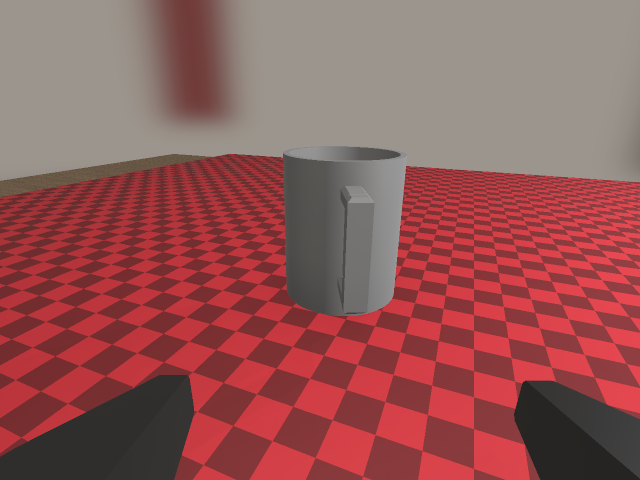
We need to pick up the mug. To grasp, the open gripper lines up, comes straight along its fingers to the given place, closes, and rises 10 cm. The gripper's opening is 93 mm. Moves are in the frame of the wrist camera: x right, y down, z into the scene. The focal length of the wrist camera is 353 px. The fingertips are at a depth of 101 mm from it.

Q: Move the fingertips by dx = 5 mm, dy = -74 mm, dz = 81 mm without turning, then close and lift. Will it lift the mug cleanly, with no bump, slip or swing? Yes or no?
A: Yes
